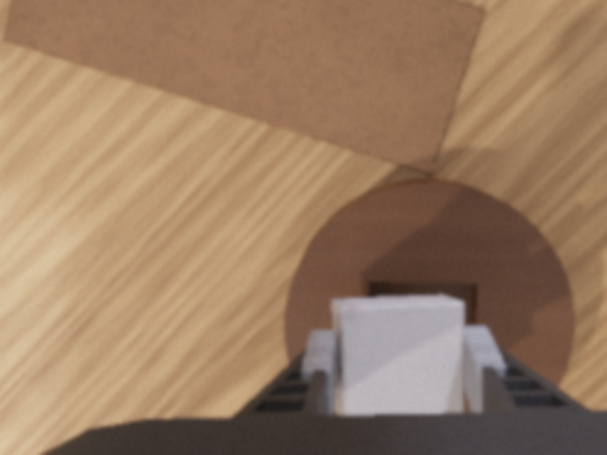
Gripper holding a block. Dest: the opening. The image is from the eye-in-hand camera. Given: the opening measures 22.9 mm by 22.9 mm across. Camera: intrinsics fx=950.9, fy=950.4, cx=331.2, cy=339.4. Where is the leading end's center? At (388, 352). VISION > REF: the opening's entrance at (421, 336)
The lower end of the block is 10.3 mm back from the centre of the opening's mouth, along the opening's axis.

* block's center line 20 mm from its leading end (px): (403, 366)
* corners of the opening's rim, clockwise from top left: (368, 281), (477, 283), (472, 389), (365, 387)
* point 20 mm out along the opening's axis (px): (428, 358)
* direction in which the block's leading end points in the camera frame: [-0.07, -0.11, 0.99]
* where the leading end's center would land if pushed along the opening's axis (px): (386, 341)
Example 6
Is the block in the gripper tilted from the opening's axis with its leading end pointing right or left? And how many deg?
left, 5°
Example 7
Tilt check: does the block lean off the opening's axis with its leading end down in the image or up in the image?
down
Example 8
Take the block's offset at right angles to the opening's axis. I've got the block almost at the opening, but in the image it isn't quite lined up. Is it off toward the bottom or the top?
bottom
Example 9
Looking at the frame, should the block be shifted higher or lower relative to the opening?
Higher
